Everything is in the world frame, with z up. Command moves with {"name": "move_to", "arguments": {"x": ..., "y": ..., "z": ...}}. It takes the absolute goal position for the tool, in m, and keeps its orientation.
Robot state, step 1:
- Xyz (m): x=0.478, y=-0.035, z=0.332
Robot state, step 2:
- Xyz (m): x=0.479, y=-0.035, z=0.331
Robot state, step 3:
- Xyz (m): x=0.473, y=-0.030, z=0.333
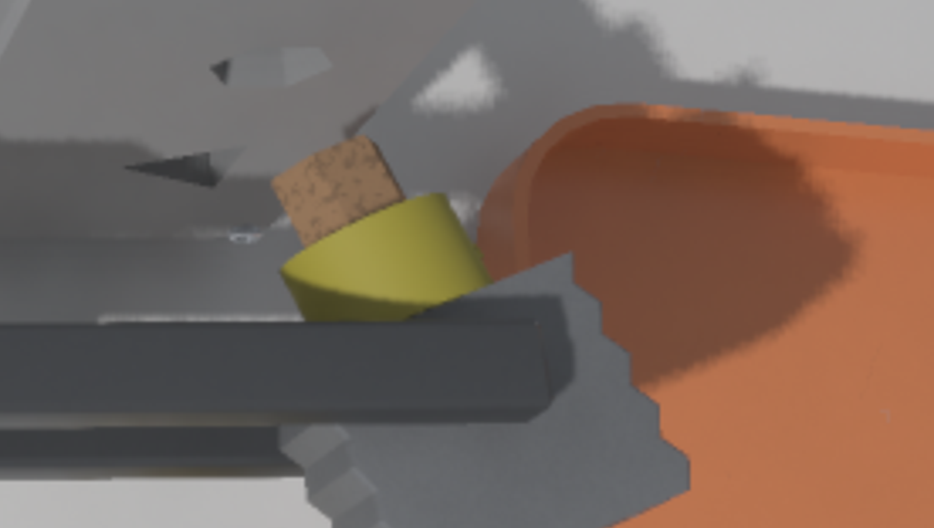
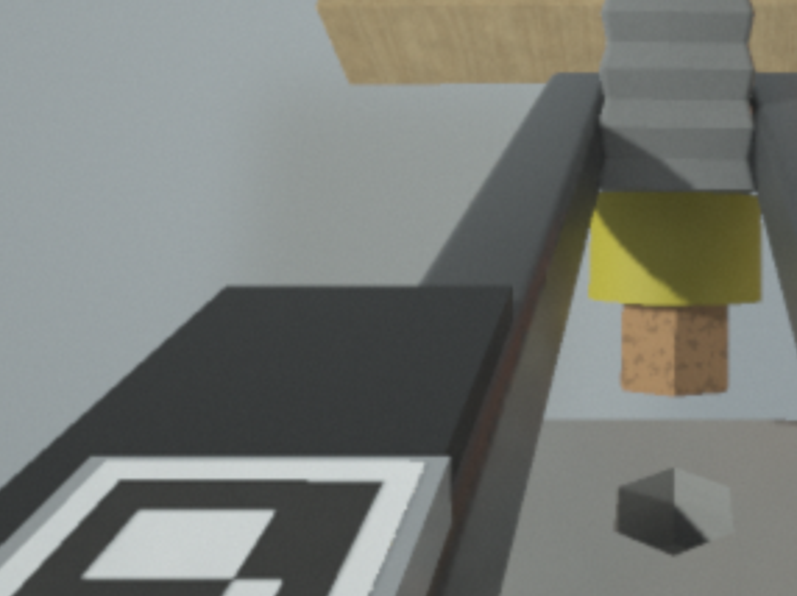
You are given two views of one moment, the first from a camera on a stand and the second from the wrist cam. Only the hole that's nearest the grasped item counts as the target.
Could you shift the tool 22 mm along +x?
{"name": "move_to", "arguments": {"x": 0.495, "y": -0.030, "z": 0.333}}
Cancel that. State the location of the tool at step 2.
x=0.479, y=-0.035, z=0.331
